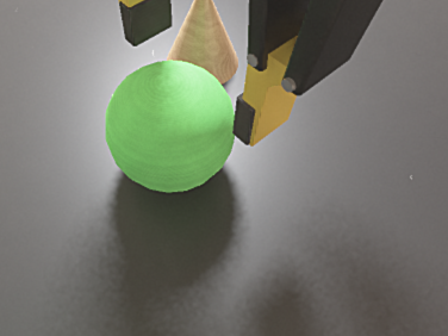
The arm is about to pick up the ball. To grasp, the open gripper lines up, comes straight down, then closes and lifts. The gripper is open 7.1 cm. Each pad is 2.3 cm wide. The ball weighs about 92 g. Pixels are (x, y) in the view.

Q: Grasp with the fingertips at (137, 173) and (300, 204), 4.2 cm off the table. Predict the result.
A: A finger hits the ball on the way in.
